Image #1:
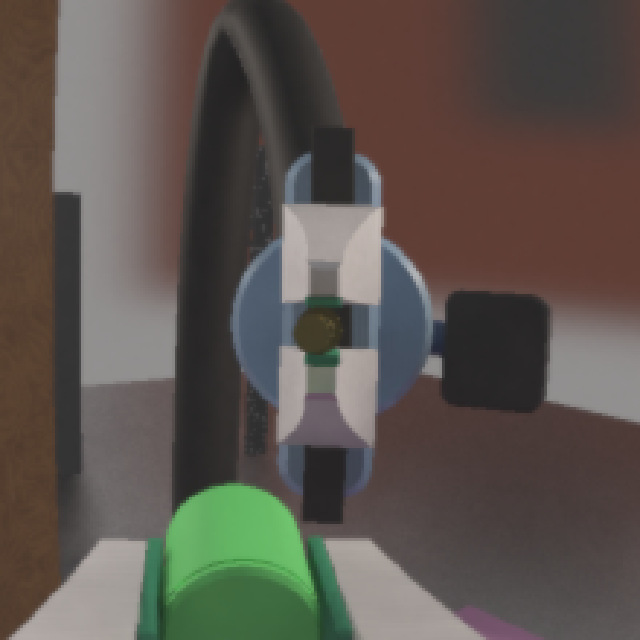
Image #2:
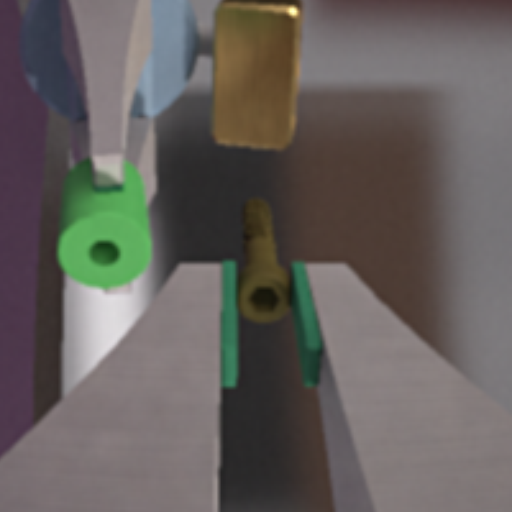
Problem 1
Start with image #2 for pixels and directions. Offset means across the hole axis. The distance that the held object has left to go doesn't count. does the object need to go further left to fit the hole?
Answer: yes
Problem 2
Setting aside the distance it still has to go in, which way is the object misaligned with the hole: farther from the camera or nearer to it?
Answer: Nearer
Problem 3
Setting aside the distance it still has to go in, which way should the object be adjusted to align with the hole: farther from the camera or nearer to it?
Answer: Farther
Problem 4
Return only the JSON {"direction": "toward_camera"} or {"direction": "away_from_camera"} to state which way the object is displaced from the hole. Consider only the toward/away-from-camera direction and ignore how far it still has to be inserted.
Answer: {"direction": "toward_camera"}
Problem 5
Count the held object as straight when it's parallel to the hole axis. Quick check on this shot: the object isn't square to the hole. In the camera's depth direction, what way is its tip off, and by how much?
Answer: Away from the camera, 12°
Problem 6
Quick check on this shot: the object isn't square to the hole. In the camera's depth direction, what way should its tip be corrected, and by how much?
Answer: Toward the camera, 12°
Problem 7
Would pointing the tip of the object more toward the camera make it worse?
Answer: No
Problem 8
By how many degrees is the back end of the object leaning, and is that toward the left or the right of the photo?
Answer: 8°, toward the left.
